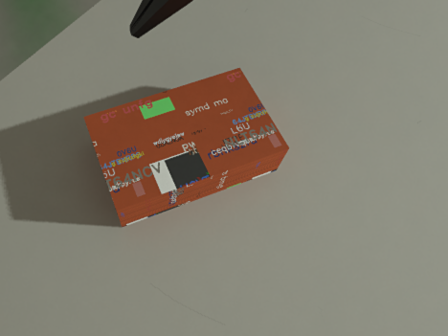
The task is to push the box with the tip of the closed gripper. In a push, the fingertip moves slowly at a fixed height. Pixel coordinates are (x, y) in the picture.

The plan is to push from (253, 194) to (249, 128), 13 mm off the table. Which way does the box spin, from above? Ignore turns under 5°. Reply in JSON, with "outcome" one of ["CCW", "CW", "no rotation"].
{"outcome": "CCW"}

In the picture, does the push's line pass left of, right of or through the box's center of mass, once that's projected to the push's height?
Right of it

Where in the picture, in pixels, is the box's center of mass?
(183, 144)

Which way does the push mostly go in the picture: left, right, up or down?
up
